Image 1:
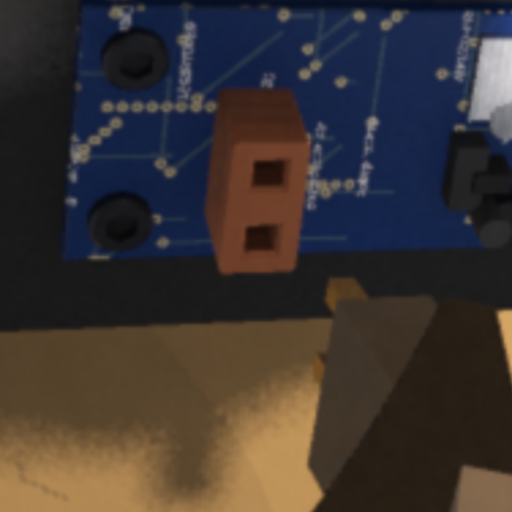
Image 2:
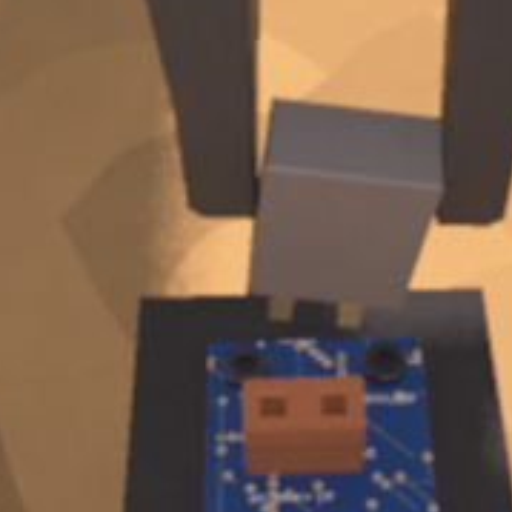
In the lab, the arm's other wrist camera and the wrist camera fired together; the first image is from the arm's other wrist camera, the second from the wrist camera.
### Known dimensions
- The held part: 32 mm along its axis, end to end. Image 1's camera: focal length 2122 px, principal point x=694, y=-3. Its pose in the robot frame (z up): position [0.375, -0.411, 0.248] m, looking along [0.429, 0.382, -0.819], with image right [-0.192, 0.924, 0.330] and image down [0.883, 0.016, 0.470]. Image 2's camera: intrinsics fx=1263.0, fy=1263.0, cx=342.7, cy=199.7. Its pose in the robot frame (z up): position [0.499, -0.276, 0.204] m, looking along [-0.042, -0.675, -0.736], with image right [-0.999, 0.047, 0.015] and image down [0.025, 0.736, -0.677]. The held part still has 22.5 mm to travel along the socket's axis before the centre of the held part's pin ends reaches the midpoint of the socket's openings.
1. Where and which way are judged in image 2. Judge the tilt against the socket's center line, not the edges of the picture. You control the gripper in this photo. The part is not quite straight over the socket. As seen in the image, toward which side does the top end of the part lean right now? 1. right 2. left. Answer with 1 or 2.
1

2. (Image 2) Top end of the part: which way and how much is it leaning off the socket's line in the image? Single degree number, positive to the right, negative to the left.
7°

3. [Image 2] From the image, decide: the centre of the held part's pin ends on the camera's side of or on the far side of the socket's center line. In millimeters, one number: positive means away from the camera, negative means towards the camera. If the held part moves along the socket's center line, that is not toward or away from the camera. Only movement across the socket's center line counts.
-3

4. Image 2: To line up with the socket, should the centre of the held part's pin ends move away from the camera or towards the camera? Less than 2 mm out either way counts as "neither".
Away

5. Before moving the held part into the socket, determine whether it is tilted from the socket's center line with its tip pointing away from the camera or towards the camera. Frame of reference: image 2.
Away

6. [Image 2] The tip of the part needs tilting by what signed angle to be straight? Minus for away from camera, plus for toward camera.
+6°

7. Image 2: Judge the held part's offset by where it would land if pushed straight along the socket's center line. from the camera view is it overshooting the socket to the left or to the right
to the right

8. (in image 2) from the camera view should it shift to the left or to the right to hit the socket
to the left

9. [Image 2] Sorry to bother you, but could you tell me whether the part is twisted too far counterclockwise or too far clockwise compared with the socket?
Clockwise

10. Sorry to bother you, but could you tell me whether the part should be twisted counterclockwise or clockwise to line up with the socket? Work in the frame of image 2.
Counterclockwise
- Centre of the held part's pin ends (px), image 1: x=332, y=326
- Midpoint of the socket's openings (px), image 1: x=264, y=208
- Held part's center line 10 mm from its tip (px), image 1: x=367, y=379
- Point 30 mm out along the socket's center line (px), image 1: x=318, y=388
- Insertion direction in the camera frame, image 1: [-0.33, -0.47, 0.82]
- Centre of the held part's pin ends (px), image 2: x=314, y=314
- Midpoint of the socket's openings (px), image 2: x=303, y=403
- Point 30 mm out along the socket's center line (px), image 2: x=301, y=255
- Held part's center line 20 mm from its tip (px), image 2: x=338, y=215
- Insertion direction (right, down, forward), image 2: [-0.01, 0.68, 0.74]
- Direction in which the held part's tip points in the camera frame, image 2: [-0.14, 0.59, 0.80]
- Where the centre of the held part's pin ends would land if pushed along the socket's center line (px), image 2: x=314, y=419
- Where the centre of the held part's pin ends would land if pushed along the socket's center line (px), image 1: x=291, y=196
